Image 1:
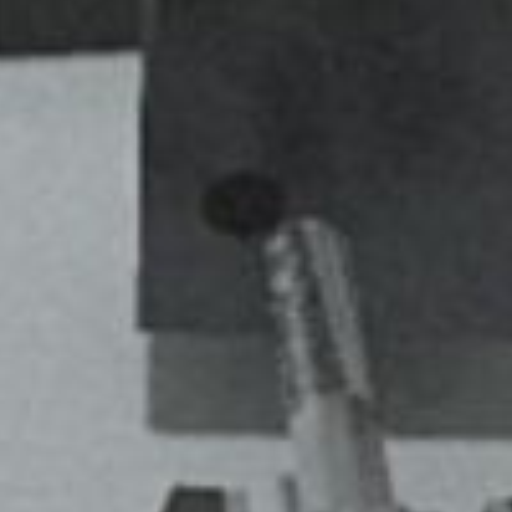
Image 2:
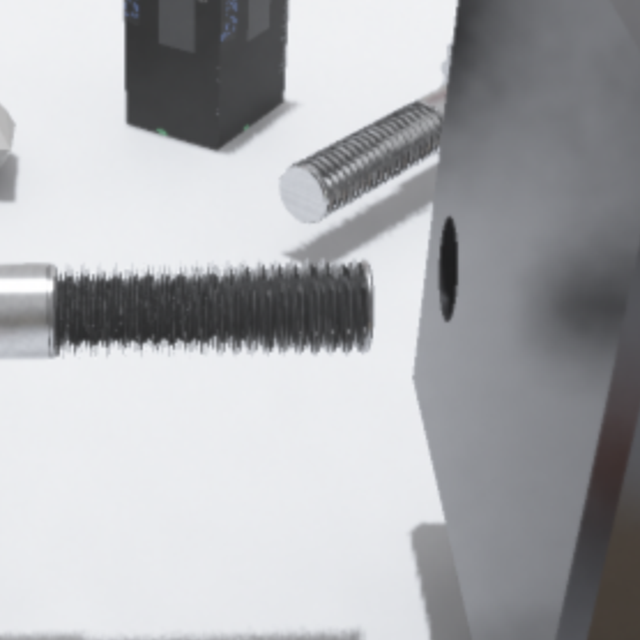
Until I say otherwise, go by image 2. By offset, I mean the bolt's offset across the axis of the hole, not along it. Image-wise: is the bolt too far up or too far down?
Too far down
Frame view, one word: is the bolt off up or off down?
down
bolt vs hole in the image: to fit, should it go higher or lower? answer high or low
high
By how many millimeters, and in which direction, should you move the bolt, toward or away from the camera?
6.5 mm away from the camera
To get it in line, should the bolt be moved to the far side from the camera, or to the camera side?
To the far side from the camera, 6.5 mm.
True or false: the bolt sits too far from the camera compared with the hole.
False
